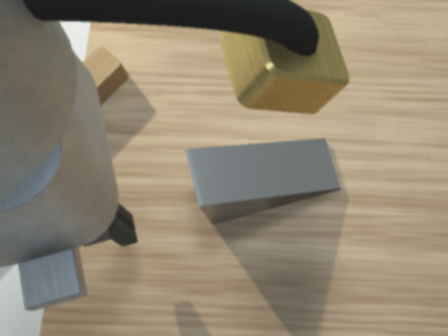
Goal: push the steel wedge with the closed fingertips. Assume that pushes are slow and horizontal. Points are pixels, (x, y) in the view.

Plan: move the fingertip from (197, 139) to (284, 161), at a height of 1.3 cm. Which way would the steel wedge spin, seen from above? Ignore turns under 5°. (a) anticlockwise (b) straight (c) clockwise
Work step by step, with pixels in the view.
In the view, it goes mostly right.
The center of mass is at (249, 179).
The push's line passes above the center of mass.
Pushing right, above the center of mass, turns it clockwise.
Answer: c
